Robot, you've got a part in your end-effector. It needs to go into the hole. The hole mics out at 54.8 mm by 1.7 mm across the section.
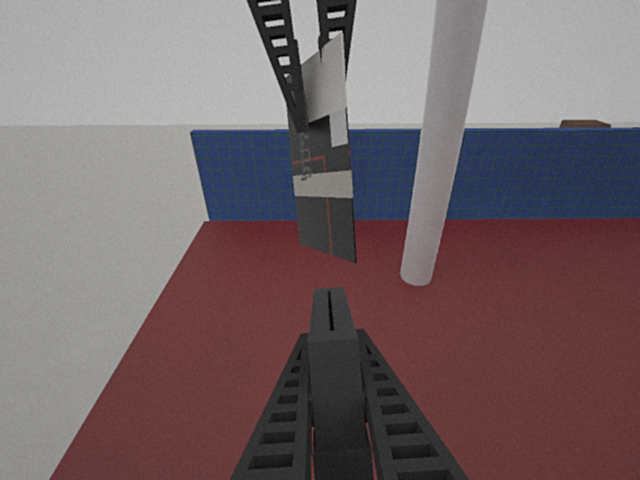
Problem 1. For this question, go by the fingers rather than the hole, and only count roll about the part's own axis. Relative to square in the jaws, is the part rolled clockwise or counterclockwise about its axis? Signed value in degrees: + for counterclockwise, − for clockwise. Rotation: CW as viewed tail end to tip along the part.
28

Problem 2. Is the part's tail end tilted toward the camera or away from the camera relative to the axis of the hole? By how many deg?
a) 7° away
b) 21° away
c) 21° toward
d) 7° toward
d

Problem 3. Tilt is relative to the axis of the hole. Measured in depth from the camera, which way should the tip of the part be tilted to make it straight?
Toward the camera

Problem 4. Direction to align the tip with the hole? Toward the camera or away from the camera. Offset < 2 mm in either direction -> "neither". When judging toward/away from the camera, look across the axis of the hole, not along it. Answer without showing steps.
toward

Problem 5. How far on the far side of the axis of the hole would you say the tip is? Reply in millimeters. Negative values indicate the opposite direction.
25

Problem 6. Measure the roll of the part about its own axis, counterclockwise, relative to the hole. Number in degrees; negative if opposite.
29
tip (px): (324, 252)
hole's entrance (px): (330, 306)
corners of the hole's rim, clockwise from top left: (327, 291), (330, 290), (334, 329), (329, 330)
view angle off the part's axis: 76°
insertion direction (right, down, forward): [0.08, 0.99, 0.08]
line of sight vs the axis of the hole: 73°
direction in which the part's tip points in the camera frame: [0.08, 0.98, 0.20]

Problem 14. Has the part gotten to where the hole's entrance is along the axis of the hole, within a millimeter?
no
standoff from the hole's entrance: 20 mm
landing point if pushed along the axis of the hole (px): (327, 292)
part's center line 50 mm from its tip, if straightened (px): (315, 147)
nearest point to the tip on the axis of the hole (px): (326, 259)
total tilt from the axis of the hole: 7°
